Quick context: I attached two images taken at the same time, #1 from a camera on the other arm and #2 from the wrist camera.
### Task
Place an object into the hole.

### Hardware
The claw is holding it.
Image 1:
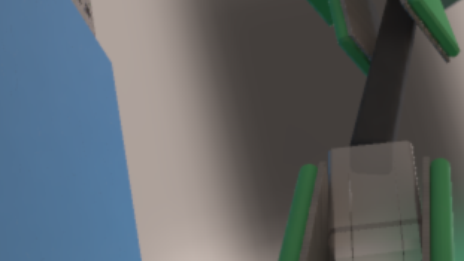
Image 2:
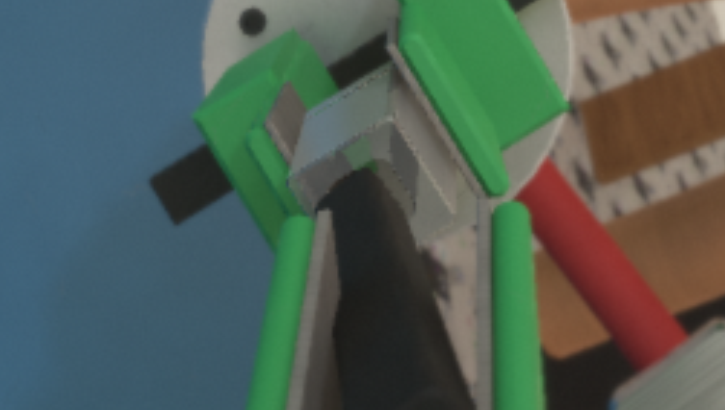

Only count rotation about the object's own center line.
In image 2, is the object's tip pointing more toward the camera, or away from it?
away
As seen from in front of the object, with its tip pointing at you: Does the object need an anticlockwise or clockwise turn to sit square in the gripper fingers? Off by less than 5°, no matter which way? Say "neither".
anticlockwise
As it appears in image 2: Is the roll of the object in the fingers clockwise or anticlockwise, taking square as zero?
anticlockwise
